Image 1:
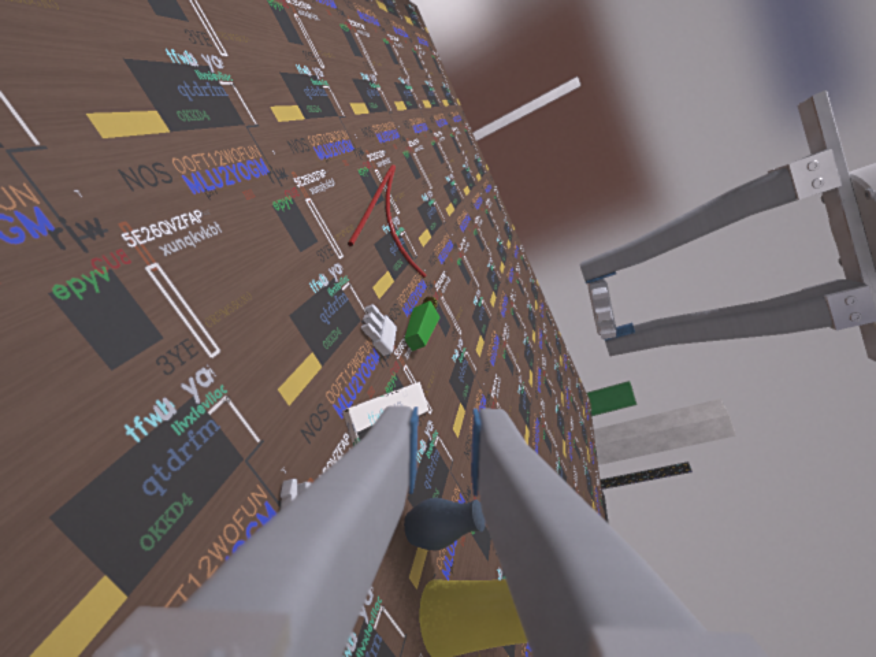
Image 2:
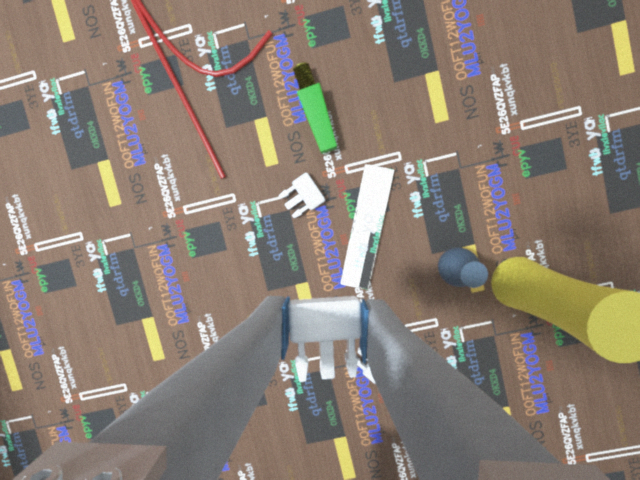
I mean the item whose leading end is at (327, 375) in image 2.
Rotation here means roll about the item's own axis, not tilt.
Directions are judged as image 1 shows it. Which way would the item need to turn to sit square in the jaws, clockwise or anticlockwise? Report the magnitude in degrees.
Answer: Anticlockwise, 6°

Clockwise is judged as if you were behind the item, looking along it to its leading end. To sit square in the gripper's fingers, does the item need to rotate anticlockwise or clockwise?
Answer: Clockwise
